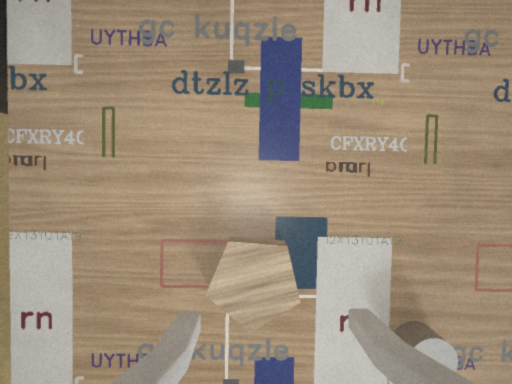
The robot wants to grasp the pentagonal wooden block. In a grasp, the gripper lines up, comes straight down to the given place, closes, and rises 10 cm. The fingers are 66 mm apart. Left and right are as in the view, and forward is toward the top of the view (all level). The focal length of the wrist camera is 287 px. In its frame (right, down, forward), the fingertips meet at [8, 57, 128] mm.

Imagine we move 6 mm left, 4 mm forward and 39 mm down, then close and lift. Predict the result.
The fingers miss it, and close on air.

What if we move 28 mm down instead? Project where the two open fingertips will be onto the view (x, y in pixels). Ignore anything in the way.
[209, 296] and [330, 294]

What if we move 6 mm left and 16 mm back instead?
[186, 356] and [333, 353]

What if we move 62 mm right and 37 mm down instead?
[318, 289] and [431, 287]
